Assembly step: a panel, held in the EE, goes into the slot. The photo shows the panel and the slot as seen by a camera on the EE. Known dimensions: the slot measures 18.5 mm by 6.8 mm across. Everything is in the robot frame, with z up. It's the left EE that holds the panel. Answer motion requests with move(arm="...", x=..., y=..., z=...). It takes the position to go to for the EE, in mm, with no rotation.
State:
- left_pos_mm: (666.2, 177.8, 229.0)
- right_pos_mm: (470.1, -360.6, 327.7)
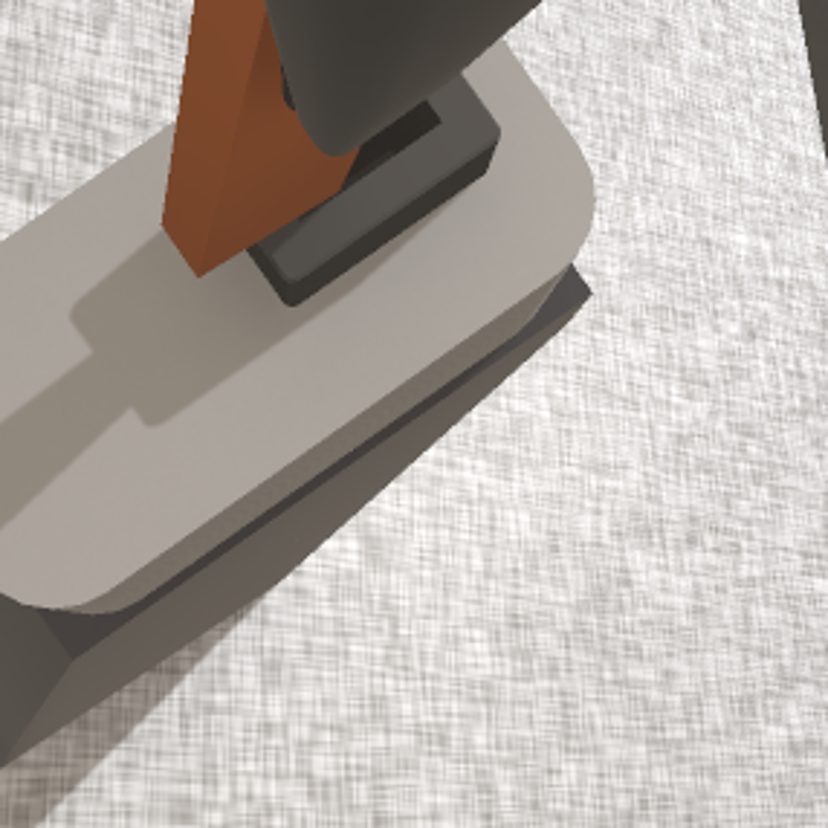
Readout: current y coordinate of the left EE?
177.8 mm
